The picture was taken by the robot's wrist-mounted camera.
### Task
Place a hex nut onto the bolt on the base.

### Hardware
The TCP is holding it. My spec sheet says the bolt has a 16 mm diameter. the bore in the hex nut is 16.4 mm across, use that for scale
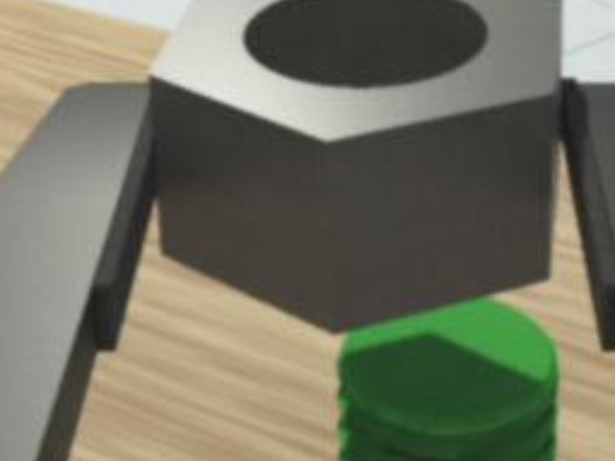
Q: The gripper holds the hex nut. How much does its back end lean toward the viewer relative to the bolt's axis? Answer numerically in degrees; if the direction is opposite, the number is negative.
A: 0
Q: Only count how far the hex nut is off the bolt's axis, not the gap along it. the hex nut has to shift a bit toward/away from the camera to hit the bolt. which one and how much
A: toward, 1.7 mm
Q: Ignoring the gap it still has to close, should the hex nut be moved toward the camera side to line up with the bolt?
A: Yes
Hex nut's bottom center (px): [369, 211]
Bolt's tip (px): [448, 351]
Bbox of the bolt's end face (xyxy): [344, 292, 551, 418]
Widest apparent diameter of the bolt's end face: 206 px
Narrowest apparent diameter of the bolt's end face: 125 px
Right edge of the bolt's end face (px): [551, 351]
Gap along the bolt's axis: 10.2 mm
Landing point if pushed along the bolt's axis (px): [371, 337]
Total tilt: 1°
